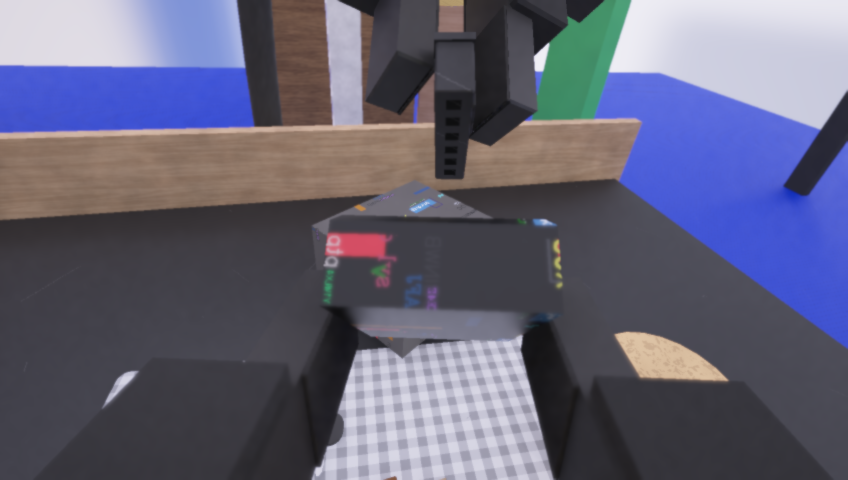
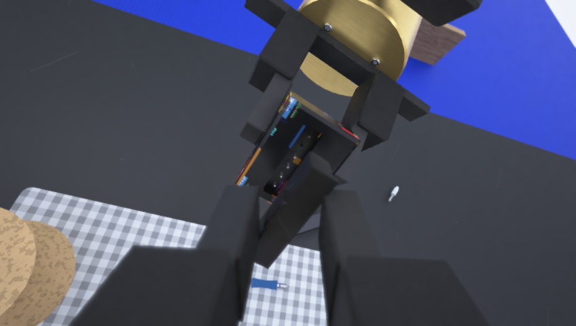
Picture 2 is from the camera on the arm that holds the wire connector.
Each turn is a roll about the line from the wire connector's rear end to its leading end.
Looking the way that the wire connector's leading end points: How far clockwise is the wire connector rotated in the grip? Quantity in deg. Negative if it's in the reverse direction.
30
